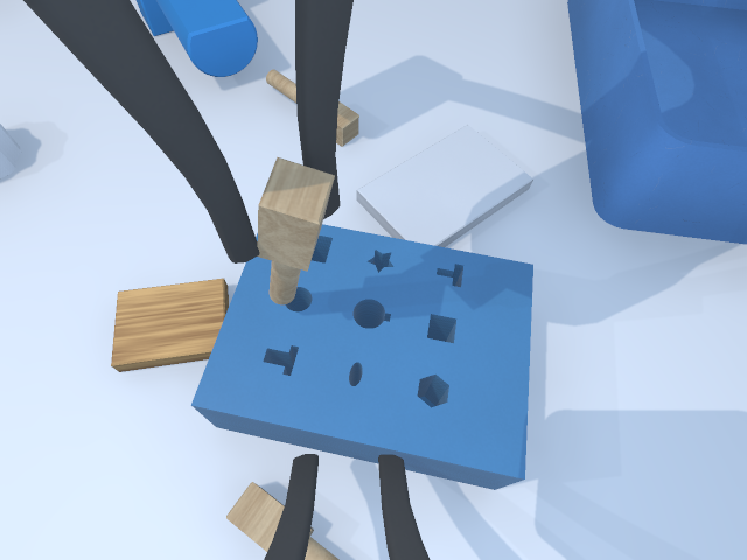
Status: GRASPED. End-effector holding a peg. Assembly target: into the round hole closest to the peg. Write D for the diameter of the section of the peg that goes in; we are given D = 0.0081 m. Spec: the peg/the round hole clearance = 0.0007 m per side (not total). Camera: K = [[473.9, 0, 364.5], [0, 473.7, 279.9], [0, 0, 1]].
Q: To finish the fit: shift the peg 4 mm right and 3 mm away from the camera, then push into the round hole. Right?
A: No. Swing the peg's back end 8.5° left and 8.1° away from the camera, pivoting on its tip. Then make that move, and slide it straight in.

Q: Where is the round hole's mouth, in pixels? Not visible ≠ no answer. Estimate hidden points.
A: [298, 299]

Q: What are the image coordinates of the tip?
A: [282, 292]

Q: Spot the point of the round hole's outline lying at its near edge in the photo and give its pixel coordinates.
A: [301, 311]

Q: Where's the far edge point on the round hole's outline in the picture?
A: [295, 287]

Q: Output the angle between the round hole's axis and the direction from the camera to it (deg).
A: 27.1°

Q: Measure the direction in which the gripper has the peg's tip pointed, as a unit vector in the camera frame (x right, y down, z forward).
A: [-0.21, 0.39, 0.90]

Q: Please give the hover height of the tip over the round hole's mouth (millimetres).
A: 13 mm

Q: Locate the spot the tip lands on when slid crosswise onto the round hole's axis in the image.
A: [294, 281]

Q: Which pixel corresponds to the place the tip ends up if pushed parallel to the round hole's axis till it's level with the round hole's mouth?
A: [286, 310]

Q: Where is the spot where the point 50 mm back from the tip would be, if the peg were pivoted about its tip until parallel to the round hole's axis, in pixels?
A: [254, 187]
